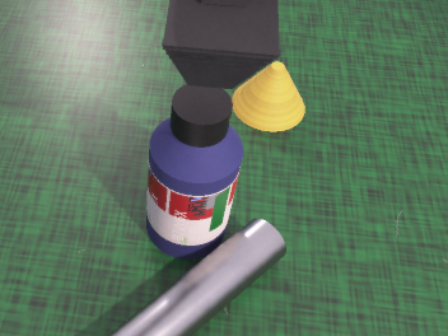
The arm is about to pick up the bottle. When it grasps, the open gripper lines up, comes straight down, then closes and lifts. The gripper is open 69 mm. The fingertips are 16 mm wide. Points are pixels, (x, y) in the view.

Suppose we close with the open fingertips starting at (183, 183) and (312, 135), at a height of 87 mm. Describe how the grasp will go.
The fingers miss it, and close on air.
